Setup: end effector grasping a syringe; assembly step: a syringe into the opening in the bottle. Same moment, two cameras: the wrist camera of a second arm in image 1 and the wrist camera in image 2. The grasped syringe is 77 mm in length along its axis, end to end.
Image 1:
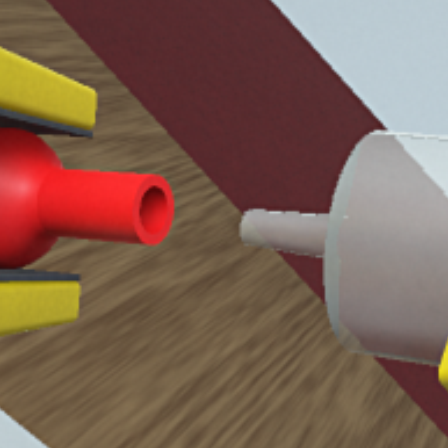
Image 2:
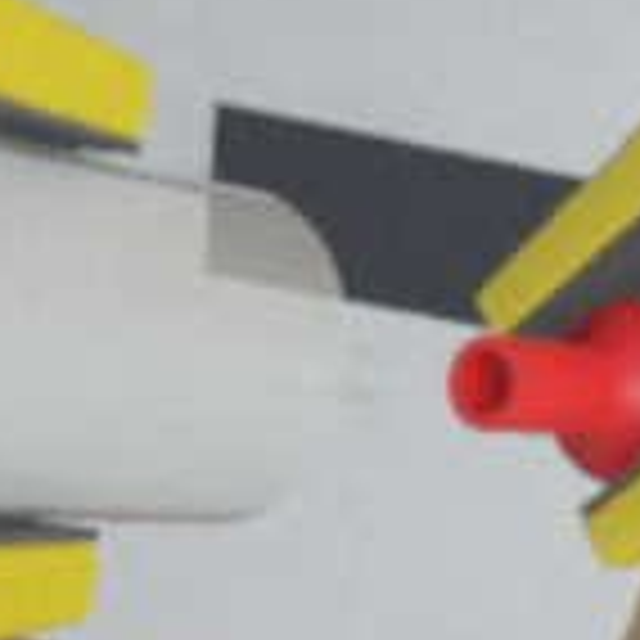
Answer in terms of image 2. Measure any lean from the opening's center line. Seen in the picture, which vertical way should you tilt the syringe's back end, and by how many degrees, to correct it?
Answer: Down, 2°
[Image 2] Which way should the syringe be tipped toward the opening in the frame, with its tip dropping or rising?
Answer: rising
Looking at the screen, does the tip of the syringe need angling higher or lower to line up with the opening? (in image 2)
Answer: Higher
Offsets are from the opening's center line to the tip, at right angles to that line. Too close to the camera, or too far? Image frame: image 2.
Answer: Too far.
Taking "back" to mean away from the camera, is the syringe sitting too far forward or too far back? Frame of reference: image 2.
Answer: too far back
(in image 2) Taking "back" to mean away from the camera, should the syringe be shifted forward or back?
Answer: forward
